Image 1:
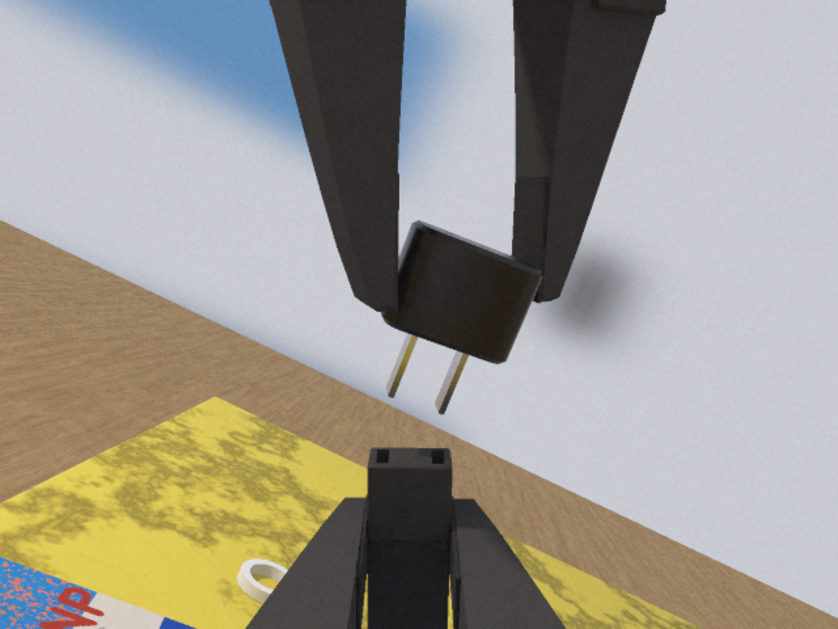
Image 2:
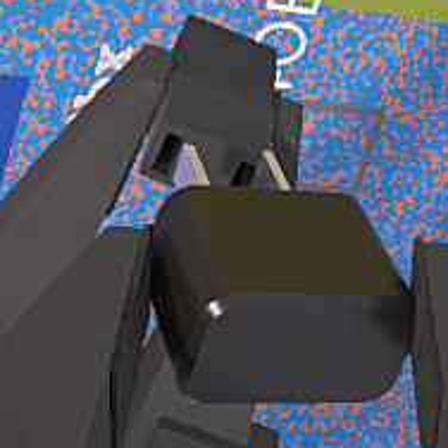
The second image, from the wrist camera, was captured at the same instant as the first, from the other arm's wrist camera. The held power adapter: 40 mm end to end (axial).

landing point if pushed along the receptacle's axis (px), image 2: x=226, y=130
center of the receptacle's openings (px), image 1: x=410, y=456
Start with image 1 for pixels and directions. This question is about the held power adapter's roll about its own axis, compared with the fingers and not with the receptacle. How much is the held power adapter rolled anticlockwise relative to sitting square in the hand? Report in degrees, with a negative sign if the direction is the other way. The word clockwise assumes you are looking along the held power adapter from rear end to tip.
-16
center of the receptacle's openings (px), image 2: x=203, y=168
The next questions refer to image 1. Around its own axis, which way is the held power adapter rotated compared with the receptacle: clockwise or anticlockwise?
anticlockwise
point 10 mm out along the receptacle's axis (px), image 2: x=198, y=202
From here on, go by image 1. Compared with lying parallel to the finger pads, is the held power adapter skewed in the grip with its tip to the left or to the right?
left
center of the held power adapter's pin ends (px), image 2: x=222, y=163
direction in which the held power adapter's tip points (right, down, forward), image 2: [-0.30, -0.42, 0.85]
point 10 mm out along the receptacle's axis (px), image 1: x=411, y=415
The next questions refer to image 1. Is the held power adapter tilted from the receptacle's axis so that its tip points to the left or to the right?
left
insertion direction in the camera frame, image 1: [-0.02, 0.98, 0.21]
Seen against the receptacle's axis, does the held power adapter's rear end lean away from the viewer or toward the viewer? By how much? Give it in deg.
away, 1°
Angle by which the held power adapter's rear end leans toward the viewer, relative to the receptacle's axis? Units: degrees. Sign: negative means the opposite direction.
-1
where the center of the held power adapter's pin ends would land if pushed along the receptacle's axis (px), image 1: x=413, y=443
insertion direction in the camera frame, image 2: [0.02, -0.32, 0.95]
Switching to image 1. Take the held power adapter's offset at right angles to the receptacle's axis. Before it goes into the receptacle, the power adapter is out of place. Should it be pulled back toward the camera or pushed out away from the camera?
Pulled back
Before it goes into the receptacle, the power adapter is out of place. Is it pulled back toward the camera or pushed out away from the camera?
Pushed out
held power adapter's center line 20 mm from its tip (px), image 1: x=445, y=325
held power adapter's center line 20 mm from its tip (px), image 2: x=259, y=250
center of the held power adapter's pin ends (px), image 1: x=414, y=402
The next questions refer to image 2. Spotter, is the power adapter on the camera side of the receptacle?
Yes
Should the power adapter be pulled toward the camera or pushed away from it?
pushed
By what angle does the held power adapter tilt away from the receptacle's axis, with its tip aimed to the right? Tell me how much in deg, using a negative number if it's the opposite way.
-20
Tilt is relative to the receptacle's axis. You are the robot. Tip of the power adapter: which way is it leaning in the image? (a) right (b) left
b
